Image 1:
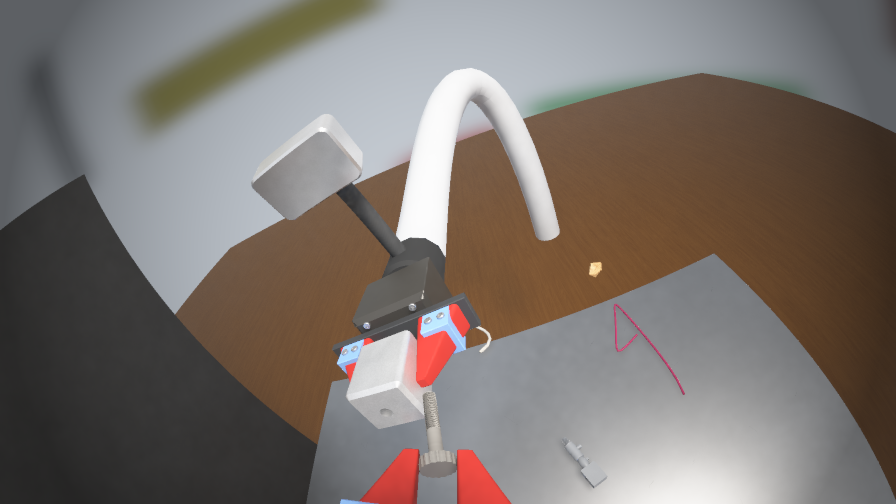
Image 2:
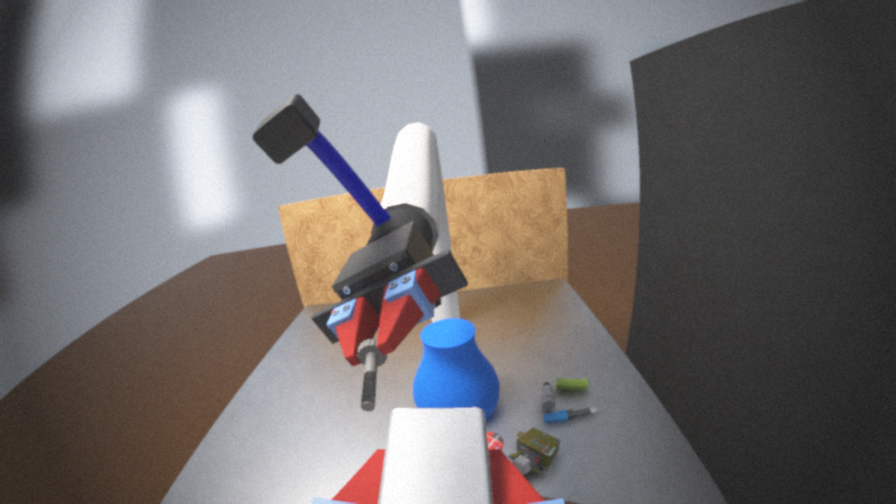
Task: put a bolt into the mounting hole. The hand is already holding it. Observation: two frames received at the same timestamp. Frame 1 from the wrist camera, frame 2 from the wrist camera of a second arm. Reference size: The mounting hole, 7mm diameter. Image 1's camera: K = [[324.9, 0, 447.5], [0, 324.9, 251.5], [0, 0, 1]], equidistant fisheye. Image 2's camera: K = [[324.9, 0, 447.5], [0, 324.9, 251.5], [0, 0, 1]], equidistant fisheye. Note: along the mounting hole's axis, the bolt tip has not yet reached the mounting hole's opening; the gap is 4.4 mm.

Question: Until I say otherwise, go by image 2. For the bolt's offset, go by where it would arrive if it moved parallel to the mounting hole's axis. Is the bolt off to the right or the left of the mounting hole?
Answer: It's off to the left.
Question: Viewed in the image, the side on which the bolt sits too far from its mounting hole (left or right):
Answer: Left
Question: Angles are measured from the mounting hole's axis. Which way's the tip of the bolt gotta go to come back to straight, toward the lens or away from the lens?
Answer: Away
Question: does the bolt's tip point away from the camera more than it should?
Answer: no
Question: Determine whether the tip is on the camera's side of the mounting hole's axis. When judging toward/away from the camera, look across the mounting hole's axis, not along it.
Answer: yes
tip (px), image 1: (429, 395)
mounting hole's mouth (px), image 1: (386, 412)
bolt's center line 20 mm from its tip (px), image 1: (433, 431)
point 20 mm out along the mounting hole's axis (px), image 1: (380, 445)
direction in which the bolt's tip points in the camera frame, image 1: [-0.13, -0.42, 0.90]
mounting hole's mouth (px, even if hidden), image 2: (443, 430)
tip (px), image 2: (367, 407)
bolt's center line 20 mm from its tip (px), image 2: (370, 374)
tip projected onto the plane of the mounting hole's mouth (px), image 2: (365, 415)
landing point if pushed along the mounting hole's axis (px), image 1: (429, 387)
